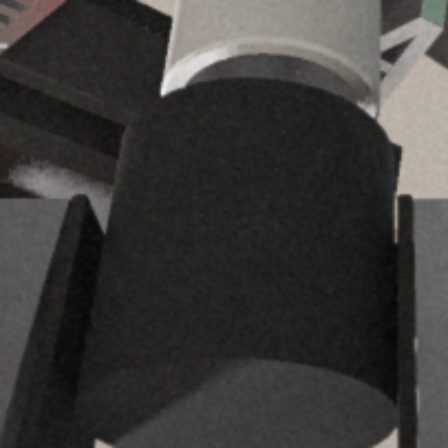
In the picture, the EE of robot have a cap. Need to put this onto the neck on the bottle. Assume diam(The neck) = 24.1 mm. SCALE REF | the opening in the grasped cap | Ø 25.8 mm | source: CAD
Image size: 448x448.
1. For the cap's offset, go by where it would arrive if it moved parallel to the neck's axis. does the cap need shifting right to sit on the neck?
yes
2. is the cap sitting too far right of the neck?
no
